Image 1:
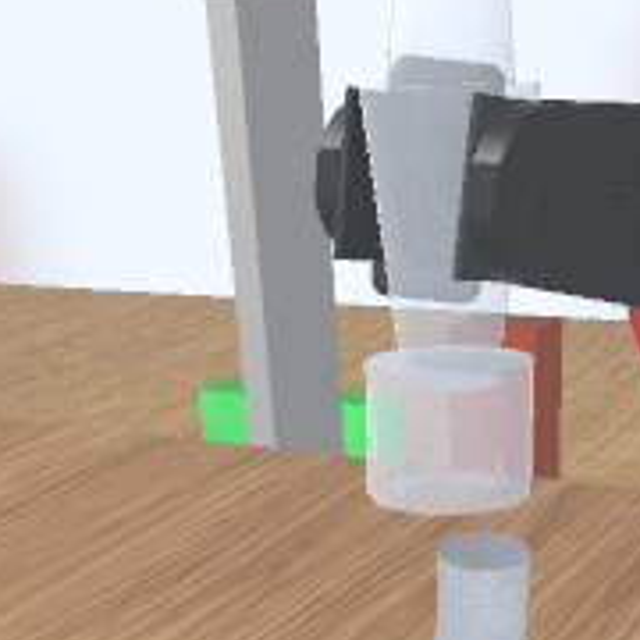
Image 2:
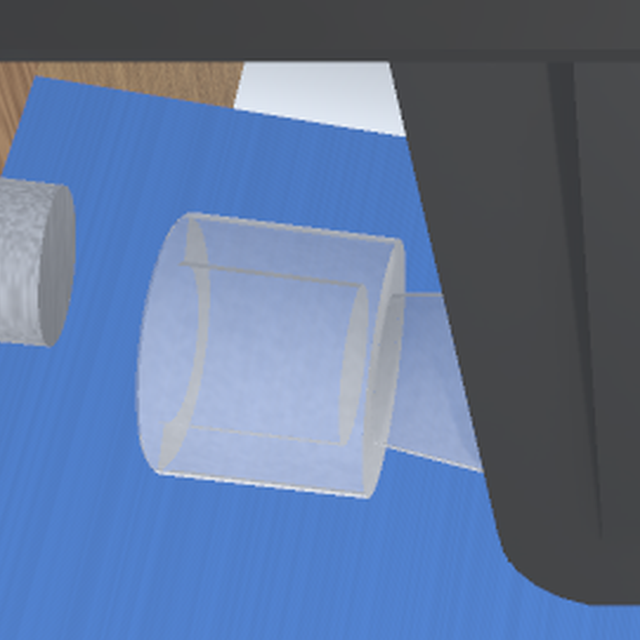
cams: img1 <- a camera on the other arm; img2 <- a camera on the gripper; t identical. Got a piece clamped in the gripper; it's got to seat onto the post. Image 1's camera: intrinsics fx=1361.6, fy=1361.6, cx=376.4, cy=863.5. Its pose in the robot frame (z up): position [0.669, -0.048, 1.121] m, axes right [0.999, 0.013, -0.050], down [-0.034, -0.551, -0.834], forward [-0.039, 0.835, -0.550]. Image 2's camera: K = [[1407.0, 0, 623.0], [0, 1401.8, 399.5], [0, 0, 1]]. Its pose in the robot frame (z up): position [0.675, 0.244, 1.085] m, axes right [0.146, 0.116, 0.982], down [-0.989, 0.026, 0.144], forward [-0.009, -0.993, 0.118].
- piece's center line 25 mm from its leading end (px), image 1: (449, 288)
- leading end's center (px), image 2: (175, 343)
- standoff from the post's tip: 9 mm
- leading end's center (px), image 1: (449, 493)
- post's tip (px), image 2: (58, 266)
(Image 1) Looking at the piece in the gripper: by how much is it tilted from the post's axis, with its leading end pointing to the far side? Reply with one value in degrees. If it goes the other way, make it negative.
-7
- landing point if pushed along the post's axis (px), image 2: (57, 331)
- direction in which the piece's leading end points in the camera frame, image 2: [-0.99, -0.12, -0.06]
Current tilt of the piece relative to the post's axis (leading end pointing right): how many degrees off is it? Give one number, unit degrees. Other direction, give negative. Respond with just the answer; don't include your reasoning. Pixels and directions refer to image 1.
1
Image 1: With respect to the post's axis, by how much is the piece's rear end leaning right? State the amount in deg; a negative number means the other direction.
-1
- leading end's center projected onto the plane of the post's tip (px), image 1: (447, 557)
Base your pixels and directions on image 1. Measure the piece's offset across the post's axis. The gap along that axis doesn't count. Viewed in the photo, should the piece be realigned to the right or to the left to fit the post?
Right
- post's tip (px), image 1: (483, 550)
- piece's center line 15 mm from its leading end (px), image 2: (363, 366)
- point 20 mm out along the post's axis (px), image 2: (321, 295)
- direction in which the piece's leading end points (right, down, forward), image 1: [0.03, 0.87, 0.50]
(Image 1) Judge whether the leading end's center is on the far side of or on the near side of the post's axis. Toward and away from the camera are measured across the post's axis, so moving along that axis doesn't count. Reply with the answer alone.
near side
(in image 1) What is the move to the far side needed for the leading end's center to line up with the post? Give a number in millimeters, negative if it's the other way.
2
